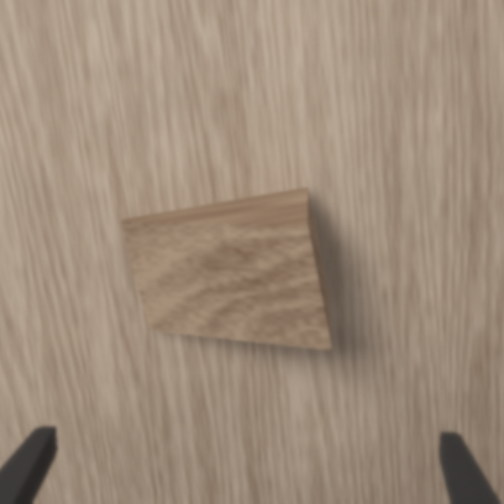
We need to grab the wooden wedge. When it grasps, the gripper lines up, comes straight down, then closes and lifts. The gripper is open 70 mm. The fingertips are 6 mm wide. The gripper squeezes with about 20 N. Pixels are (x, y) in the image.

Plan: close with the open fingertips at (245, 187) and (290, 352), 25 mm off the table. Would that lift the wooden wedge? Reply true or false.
true
